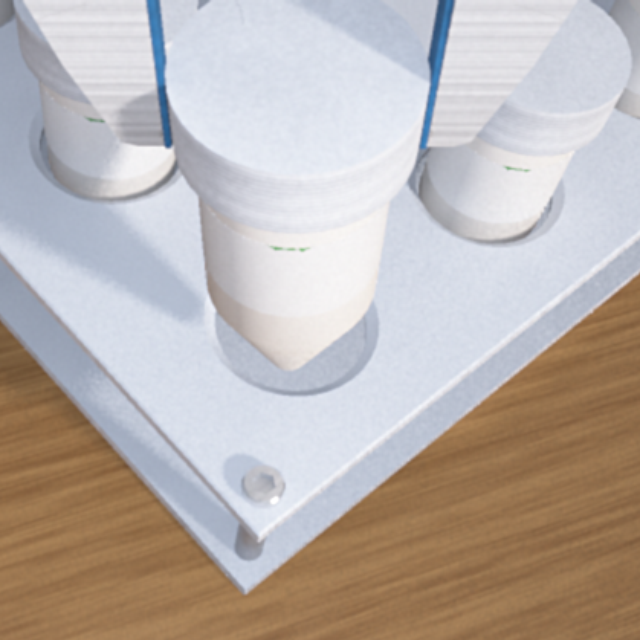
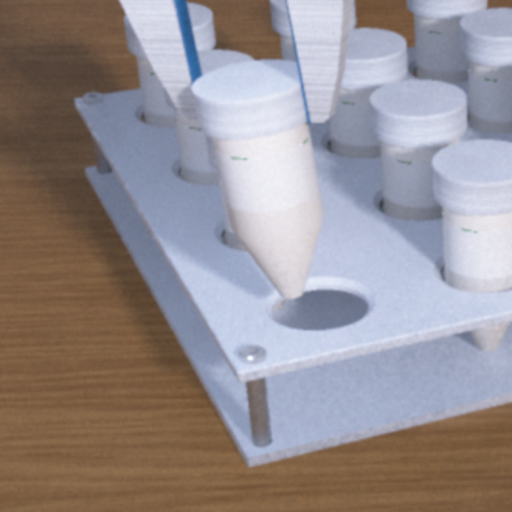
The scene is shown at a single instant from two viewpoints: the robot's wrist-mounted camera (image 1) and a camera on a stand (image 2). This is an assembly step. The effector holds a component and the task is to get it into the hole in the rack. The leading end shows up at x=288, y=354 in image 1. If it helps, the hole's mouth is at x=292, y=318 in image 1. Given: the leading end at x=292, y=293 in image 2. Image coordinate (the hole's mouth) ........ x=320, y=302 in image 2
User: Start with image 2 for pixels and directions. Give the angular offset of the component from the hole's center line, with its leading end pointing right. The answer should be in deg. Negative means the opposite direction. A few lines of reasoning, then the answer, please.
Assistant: Leading end at x=292, y=293
50 mm back along its center line: x=256, y=109
If it were straight, that would be at x=275, y=110
The difference has a component of 19.3 px left
At about 4.23 px/mm, that's 19.3 / 4.23 = 4.6 mm
Its back end leans asin(4.6 / 50) = 5° that way, so its leading end points right
So: 5
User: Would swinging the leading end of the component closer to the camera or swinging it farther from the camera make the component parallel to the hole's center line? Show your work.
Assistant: Leading end at x=292, y=293
50 mm back along its center line: x=256, y=109
If it were straight, that would be at x=275, y=110
The difference has a component of 3.5 px farther from the camera
At about 1.6 px/mm, that's 3.5 / 1.6 = 2.2 mm
Its back end leans asin(2.2 / 50) = 3° that way, so its leading end points closer to the camera
So: farther
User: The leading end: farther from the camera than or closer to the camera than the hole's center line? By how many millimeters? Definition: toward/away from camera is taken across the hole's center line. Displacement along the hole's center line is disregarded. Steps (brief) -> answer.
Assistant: Image 2: leading end at x=292, y=293, hole at x=320, y=302
Image 1: leading end at x=288, y=354, hole at x=292, y=318
Let g be the gap along the axis, d the offset away from image 2's camera, and s the offset to the right in image 2
s ≈ -6.9 mm
In image 2 it looks 2.9 mm out along the axis: 0.88 g + 0.48 d = 2.9
In image 1 it looks 0.6 mm across the axis (right is positive): -0.6 d + 0.8 s = 0.6
Solving: g = 8.9 mm, d = -10.2 mm
So: 10.2 mm closer
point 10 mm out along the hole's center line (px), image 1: x=299, y=284
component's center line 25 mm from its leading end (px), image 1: x=291, y=256
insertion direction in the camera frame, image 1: [-0.10, 0.44, 0.89]
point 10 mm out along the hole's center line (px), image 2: x=317, y=269
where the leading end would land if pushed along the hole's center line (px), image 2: x=295, y=324
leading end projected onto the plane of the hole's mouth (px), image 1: x=281, y=382
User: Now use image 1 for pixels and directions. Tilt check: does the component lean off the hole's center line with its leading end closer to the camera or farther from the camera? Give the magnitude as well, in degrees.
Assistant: 1° farther
